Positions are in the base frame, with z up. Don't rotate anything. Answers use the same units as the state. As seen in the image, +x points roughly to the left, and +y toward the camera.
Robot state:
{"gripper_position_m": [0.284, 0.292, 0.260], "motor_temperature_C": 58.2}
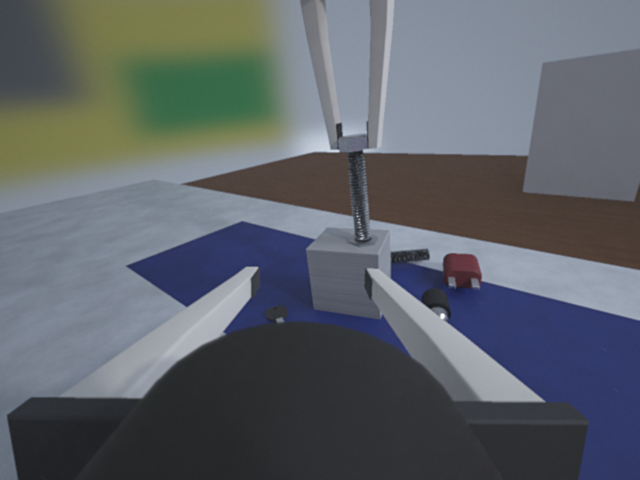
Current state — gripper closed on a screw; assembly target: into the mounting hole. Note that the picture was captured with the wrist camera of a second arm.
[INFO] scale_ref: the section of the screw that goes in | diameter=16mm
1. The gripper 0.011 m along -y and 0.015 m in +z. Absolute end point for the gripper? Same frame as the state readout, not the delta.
[0.284, 0.281, 0.275]
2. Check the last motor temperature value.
58.2 C
